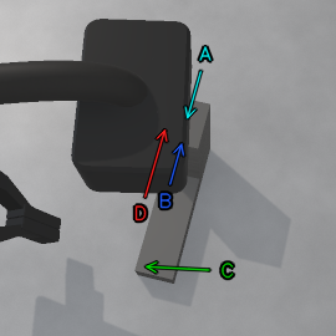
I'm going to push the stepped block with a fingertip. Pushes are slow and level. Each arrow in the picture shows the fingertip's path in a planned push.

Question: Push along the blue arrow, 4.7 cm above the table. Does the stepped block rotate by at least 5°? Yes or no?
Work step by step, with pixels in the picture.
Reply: The push goes from (170, 184) to (181, 144).
In the picture, it goes mostly up.
The center of mass is at (179, 175). Projected to the push's height, it's at (177, 160).
The push's line passes through the center of mass.
Pushing up, through the center of mass, slides it with almost no turn.
Answer: No
